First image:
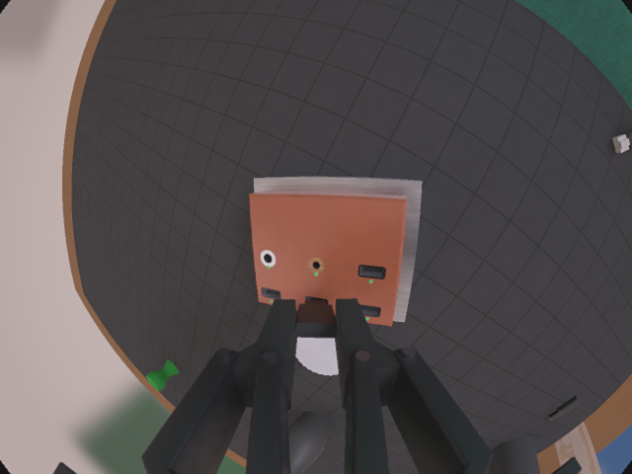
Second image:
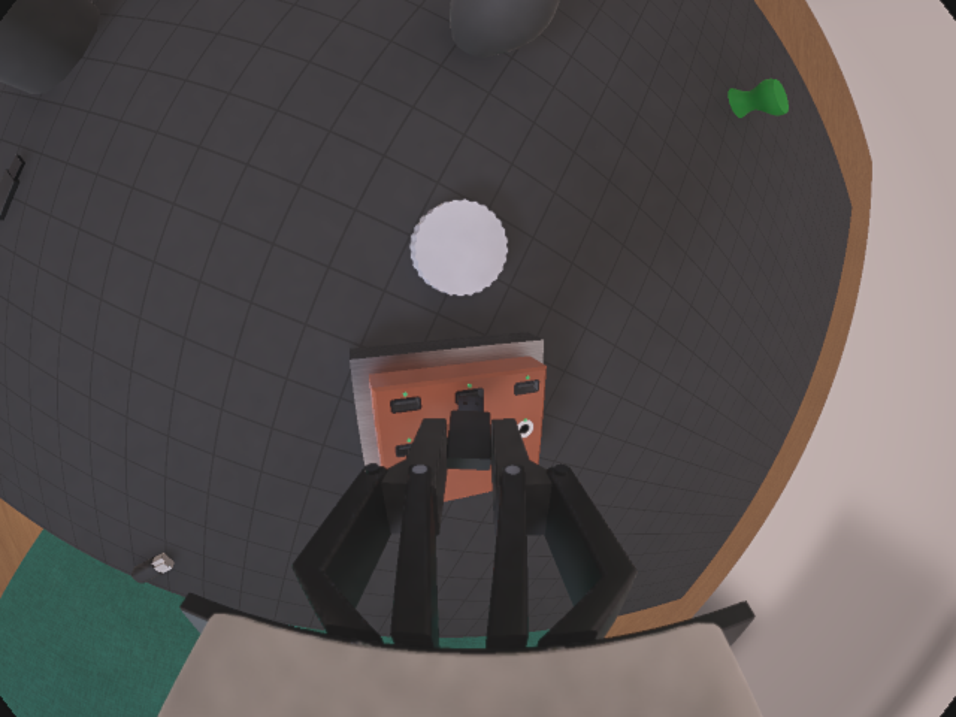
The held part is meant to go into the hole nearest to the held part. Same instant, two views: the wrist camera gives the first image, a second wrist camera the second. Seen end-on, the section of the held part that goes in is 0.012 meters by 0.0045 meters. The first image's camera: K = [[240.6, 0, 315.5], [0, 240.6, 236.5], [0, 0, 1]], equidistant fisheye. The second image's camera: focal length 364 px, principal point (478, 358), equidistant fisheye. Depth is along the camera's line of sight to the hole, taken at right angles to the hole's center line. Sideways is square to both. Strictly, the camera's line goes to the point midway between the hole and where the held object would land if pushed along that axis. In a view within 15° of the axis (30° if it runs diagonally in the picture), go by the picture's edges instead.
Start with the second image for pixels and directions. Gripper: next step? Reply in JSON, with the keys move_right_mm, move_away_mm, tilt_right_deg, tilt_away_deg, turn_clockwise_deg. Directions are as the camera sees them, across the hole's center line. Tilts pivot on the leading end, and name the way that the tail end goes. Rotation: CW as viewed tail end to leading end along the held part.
{"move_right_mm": 0.5, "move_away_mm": -0.5, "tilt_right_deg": 25, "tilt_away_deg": 0, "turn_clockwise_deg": 0}
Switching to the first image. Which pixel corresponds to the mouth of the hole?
(316, 302)
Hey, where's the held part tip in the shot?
(315, 303)
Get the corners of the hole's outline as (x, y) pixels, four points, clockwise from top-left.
(306, 297), (326, 300), (326, 308), (306, 304)
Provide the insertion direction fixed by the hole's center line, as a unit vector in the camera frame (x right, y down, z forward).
[0.34, -0.26, 0.90]
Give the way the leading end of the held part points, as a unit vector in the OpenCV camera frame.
[-0.02, -0.02, 1.00]
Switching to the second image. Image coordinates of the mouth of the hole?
(469, 396)
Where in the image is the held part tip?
(471, 399)
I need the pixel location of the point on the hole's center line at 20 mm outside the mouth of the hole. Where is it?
(484, 413)
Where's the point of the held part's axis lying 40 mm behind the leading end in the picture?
(468, 463)
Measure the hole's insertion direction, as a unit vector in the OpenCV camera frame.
[-0.34, -0.29, 0.89]
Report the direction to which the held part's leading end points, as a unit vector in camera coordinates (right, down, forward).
[0.01, -0.54, 0.84]
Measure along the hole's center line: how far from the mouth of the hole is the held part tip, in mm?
2.6 mm
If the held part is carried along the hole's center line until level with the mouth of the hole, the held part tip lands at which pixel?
(469, 397)
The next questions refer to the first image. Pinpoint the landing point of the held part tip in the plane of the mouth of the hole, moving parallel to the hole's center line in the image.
(316, 301)
